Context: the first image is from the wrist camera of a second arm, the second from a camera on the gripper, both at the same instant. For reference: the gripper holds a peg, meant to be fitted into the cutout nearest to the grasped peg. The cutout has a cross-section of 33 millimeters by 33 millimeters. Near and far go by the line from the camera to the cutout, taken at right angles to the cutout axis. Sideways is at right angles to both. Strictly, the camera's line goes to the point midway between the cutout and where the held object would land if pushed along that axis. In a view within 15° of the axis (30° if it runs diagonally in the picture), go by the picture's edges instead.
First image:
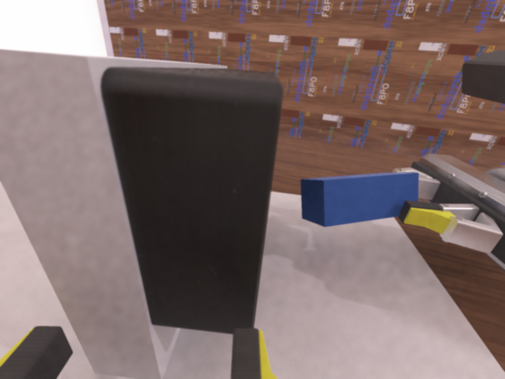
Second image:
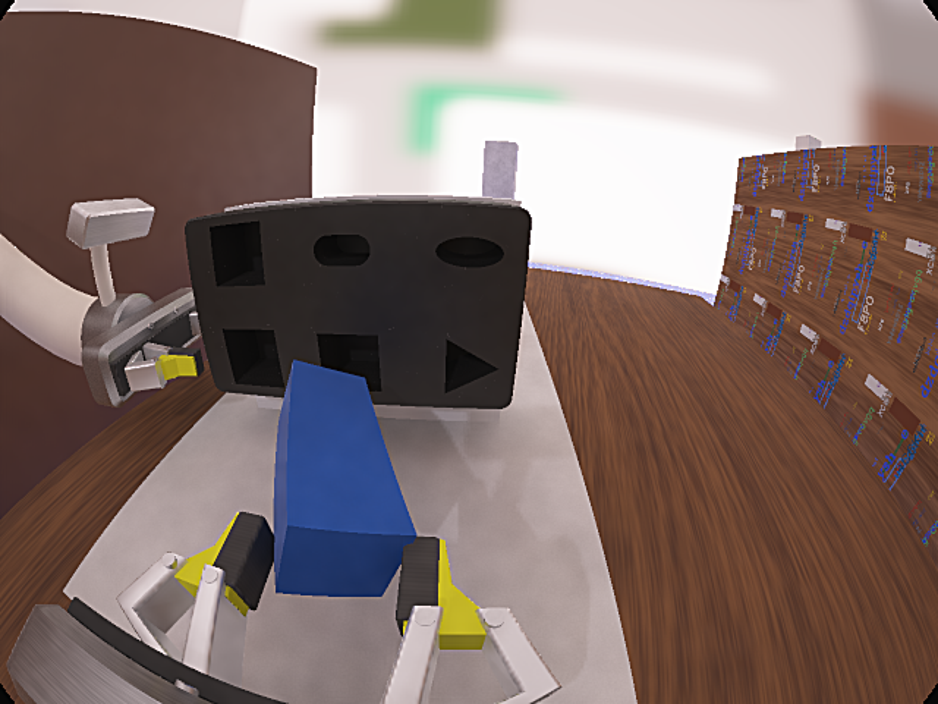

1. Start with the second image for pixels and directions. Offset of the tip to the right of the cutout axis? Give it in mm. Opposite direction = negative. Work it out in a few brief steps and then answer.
Tip at (320, 400), cutout at (349, 363)
Gap along the axis ≈ 35.7 mm
Pushed straight in, it lands at (342, 363)
Its miss has a component of 6.4 px left
Scale that way ≈ 1.88 px/mm
Offset = 6.4 / 1.88 = 3.4 mm
=> -3.4

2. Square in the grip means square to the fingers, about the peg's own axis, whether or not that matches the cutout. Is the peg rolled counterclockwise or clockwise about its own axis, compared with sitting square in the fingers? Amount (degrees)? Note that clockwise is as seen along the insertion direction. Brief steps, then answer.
Across its tip, its midline runs from (285, 392) to (354, 408)
Square in the fingers, that would run from (285, 405) to (355, 395)
So it's rolled about 23° clockwise
=> 23° clockwise

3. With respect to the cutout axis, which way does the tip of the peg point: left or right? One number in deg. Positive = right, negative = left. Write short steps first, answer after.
Tip at (320, 400)
50 mm back along its center line: (327, 479)
If it were straight, that would be at (276, 480)
The difference has a component of 44.0 px right
At about 2.99 px/mm, that's 44.0 / 2.99 = 14.7 mm
Its back end leans asin(14.7 / 50) = 17° that way, so its tip points left
=> -17

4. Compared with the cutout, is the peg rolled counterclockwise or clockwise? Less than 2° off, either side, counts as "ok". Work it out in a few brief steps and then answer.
Across its tip, its midline runs from (285, 392) to (354, 408)
Matched to the cutout, that would run from (285, 405) to (355, 395)
So it's rolled about 24° clockwise
=> clockwise
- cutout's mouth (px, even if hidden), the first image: (264, 193)
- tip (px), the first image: (311, 201)
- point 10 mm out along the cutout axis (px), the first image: (277, 195)
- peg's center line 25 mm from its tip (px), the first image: (340, 198)
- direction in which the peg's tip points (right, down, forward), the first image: [-0.96, 0.09, -0.28]
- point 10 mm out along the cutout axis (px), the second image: (344, 372)
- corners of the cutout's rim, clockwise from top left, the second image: (316, 333), (377, 335), (381, 391), (324, 388)
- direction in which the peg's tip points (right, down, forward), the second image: [-0.38, -0.41, 0.83]
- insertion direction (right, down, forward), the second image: [-0.03, -0.43, 0.90]
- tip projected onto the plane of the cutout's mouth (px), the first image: (264, 196)
